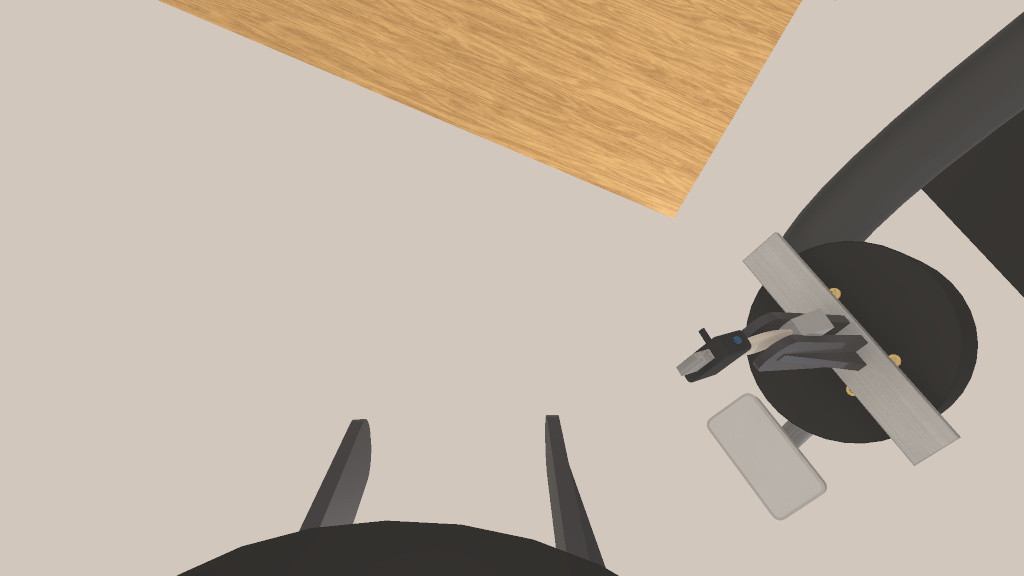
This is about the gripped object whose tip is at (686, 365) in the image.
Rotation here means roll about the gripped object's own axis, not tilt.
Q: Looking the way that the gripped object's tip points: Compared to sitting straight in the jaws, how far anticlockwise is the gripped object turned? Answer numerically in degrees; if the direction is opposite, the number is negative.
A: +5.6
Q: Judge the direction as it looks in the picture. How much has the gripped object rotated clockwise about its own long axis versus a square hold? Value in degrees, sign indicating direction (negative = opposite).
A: +5.6
